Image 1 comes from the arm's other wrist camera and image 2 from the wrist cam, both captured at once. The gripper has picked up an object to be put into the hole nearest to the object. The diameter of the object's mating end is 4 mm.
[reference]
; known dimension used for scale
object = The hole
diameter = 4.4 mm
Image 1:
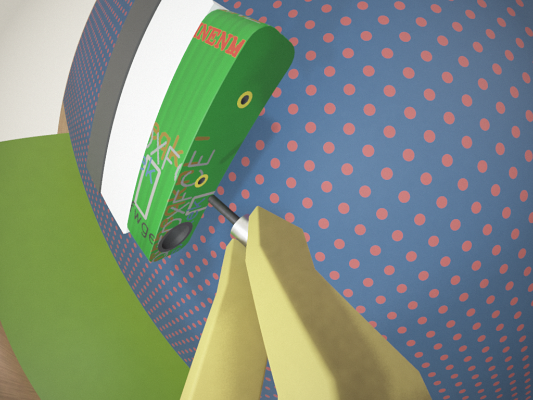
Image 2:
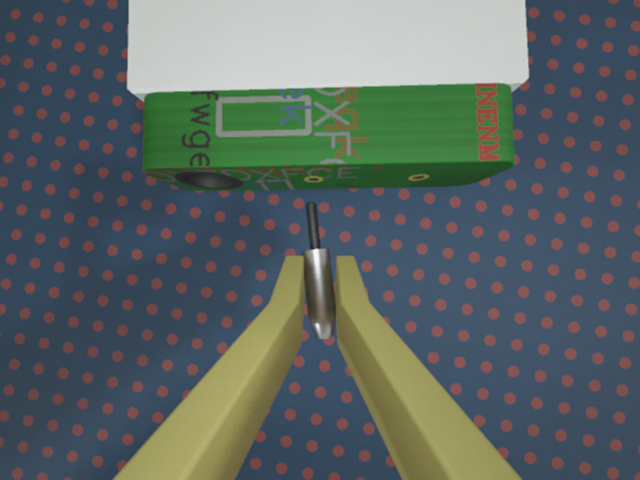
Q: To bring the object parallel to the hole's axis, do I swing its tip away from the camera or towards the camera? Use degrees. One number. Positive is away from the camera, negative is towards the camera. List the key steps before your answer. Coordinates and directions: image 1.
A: Tip at [210, 197]
20 mm back along its center line: [243, 227]
If it were straight, that would be at [241, 230]
The difference has a component of 0.7 px towards the camera
At about 0.57 px/mm, that's 0.7 / 0.57 = 1.2 mm
Its tail end leans asin(1.2 / 20) = 3° that way, so its tip points away from the camera
=> -3
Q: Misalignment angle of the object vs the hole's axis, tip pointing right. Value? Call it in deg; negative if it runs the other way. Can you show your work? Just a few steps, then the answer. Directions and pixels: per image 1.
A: Tip at [210, 197]
20 mm back along its center line: [243, 227]
If it were straight, that would be at [241, 230]
The difference has a component of 3.5 px right
At about 2.49 px/mm, that's 3.5 / 2.49 = 1.4 mm
Its tail end leans asin(1.4 / 20) = 4° that way, so its tip points left
=> -4
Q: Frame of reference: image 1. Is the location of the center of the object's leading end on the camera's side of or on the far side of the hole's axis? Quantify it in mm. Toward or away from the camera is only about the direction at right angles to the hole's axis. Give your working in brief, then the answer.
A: Image 1: tip at [210, 197], hole at [201, 180]
Image 2: tip at [310, 202], hole at [313, 179]
Let g be the gap along the axis, d the offset away from image 1's camera, and s the offset to the right in image 1
s ≈ -2.1 mm
In image 1 it looks 7.9 mm out along the axis: 0.87 g + 0.49 d + 0.01 s = 7.9
In image 2 it looks -1.2 mm across the axis (right is positive): -0.57 d + 0.82 s = -1.2
Solving: g = 9.6 mm, d = -0.9 mm
=> Camera's side, 0.9 mm
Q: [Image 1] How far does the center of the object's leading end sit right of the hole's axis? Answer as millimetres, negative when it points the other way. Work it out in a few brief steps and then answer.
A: Tip at [210, 197], hole at [201, 180]
Gap along the axis ≈ 9.6 mm
Pushed straight in, it lands at [197, 183]
Its miss has a component of 4.8 px left
Scale that way ≈ 2.23 px/mm
Offset = 4.8 / 2.23 = 2.2 mm
=> -2.2
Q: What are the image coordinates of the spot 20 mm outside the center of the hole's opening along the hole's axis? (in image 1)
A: [230, 211]
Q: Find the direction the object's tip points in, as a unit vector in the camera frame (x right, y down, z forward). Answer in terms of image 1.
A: [-0.75, -0.60, 0.29]
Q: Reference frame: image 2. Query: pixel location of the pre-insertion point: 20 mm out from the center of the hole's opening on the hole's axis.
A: [314, 230]
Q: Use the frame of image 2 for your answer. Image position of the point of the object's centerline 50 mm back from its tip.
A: [324, 335]
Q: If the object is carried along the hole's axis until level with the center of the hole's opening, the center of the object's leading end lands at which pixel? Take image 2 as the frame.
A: [310, 177]
